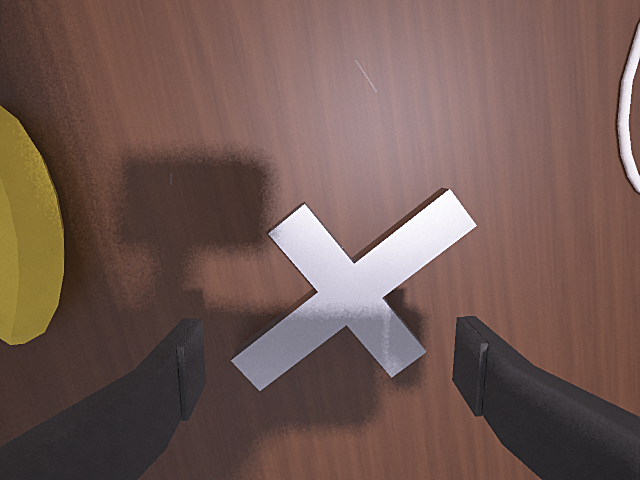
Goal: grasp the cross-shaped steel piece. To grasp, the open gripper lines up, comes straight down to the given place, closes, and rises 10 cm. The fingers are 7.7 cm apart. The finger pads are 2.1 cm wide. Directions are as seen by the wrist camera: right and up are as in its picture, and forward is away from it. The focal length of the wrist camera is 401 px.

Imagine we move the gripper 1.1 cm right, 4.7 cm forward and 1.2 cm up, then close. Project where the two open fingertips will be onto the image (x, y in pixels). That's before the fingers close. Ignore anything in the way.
(262, 291) and (442, 290)

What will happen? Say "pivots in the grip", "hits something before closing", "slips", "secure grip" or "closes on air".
secure grip

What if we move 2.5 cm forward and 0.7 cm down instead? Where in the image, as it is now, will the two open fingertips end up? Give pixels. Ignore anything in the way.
(223, 352) and (431, 349)

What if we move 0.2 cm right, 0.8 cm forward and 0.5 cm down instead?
(218, 360) and (452, 357)

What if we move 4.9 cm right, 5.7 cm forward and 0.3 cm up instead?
(350, 309) and (521, 308)

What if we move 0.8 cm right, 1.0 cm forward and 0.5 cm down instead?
(238, 358) and (468, 355)

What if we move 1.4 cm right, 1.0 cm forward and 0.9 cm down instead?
(255, 369) and (485, 366)

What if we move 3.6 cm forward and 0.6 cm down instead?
(230, 341) and (423, 339)
